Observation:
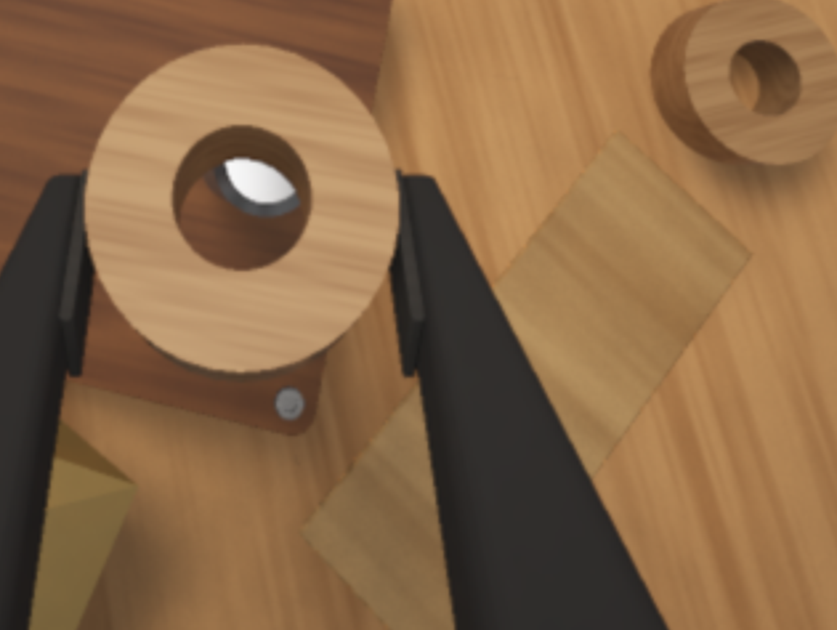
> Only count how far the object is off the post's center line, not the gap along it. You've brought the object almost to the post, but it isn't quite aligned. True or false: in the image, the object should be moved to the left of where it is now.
False
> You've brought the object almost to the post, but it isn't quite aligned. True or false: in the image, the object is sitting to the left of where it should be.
True
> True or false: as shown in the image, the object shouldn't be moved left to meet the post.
True
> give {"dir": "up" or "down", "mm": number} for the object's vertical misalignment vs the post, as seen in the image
{"dir": "down", "mm": 8}
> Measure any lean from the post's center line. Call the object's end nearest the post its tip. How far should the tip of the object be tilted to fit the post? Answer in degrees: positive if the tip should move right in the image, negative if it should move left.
-3.7°
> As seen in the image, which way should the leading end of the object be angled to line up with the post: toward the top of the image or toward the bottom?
top
